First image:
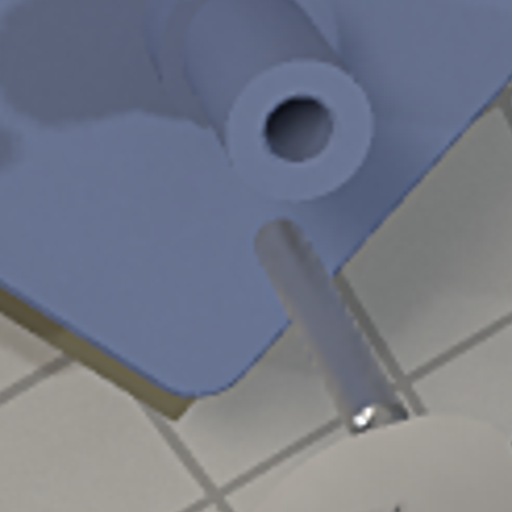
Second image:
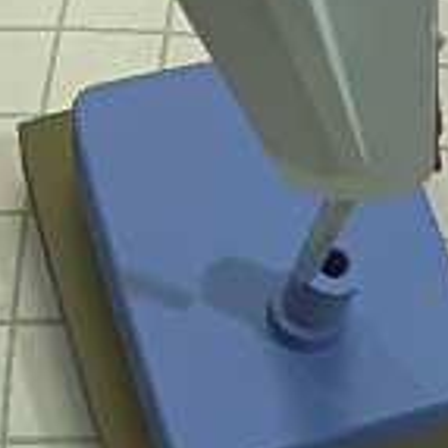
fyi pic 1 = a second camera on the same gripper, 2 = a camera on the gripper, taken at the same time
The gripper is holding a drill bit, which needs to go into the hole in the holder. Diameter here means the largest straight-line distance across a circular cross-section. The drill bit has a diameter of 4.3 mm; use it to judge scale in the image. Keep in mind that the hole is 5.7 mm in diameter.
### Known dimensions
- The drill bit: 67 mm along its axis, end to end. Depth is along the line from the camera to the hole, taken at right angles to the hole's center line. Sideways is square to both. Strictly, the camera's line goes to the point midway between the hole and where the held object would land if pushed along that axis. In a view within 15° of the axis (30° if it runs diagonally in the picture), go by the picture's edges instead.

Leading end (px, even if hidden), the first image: [278, 240]
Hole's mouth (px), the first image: [300, 131]
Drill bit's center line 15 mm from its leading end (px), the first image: [326, 327]
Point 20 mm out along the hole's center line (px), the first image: [367, 238]
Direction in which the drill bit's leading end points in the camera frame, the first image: [-0.35, -0.53, 0.77]
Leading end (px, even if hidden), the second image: [303, 273]
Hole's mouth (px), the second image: [333, 262]
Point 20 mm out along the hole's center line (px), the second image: [362, 211]
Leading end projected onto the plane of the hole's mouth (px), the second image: [298, 284]
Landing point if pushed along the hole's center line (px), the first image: [264, 215]

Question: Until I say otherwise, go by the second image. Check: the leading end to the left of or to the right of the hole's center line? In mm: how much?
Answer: 3.8 mm left

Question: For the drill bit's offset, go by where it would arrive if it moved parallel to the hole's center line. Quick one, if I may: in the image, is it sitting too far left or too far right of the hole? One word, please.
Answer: left

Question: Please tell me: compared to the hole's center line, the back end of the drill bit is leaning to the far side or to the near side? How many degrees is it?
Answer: 0 degrees

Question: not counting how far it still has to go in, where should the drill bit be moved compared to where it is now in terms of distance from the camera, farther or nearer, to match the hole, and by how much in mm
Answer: farther, 6.8 mm

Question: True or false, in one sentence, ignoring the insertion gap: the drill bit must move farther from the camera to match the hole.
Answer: True, it must move farther from the camera.

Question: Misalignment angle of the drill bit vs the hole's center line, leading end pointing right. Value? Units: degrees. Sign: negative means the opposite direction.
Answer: 0
